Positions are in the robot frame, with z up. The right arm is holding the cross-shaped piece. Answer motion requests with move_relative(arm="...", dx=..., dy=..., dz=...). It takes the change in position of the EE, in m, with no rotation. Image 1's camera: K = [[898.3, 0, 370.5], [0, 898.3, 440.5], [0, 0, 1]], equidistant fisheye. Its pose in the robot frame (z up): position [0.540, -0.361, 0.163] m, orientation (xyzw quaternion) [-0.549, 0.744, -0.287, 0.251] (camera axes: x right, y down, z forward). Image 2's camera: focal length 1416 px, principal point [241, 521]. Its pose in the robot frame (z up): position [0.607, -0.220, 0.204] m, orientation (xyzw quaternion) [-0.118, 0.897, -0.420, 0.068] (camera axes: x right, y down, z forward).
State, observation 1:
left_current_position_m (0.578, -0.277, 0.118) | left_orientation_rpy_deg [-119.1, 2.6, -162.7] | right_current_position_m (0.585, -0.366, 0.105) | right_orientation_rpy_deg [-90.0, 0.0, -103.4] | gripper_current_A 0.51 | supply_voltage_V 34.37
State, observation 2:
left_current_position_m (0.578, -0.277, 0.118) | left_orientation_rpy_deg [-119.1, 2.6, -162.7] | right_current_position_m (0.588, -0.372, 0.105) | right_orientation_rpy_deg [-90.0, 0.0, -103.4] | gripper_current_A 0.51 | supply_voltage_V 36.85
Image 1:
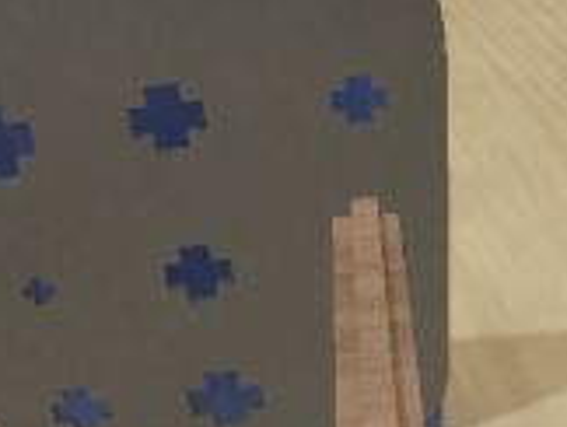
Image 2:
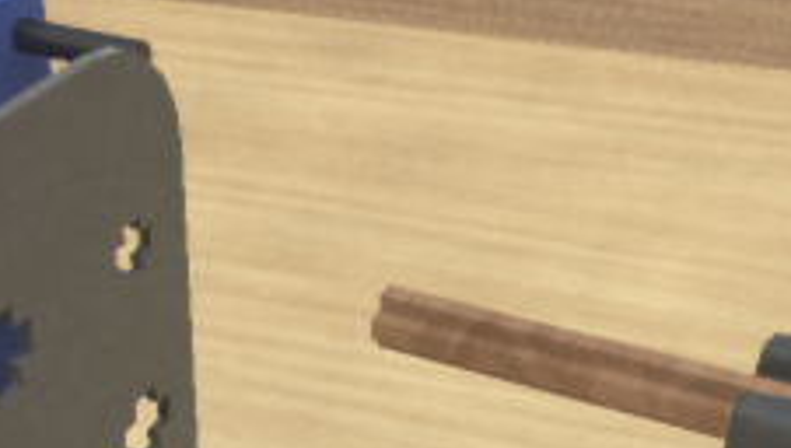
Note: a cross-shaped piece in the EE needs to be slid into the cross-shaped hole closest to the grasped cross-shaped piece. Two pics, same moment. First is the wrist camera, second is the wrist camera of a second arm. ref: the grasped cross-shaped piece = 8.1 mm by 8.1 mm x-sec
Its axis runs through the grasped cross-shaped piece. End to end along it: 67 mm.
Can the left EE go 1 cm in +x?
move_relative(arm="left", dx=0.010, dy=0.000, dz=0.000)

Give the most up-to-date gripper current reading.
0.51 A

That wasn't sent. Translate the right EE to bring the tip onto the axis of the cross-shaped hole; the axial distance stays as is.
move_relative(arm="right", dx=0.000, dy=0.000, dz=0.000)
